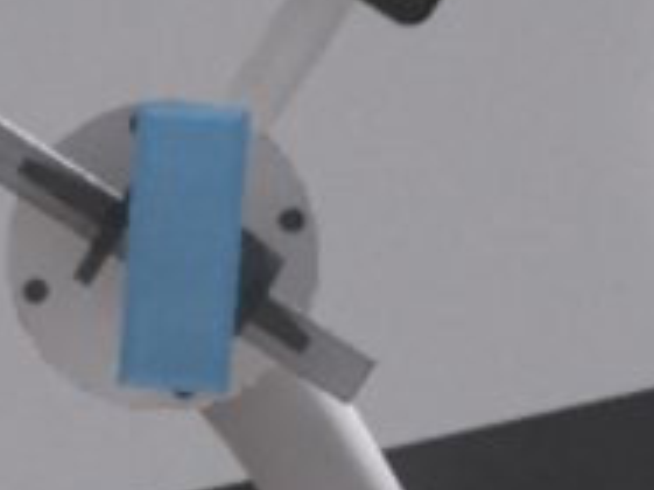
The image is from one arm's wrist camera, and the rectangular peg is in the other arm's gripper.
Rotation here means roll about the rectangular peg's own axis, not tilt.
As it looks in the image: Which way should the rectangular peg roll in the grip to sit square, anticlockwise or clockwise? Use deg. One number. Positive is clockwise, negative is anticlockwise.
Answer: +29

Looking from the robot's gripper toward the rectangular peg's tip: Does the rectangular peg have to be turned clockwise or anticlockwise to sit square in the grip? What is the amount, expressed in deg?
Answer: 29 degrees anticlockwise

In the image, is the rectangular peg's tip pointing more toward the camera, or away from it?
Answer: Toward

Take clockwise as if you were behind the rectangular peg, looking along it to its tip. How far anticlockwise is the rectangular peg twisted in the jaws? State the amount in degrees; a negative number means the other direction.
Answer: -29
